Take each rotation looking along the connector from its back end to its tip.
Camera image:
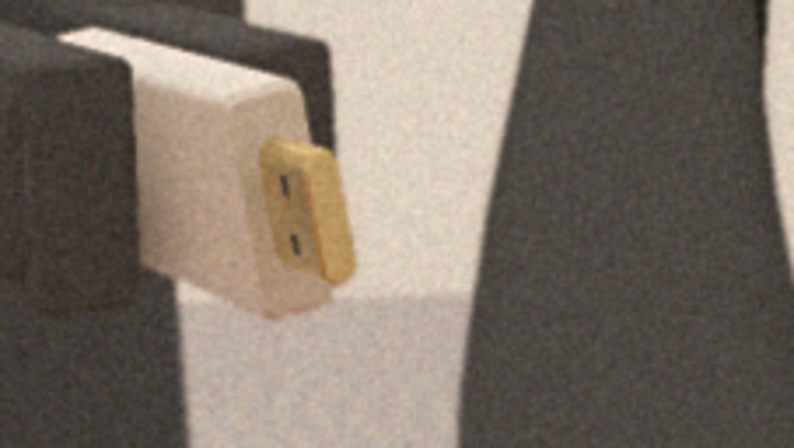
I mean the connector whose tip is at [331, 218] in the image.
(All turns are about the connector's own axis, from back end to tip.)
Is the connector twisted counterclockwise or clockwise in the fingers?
Clockwise
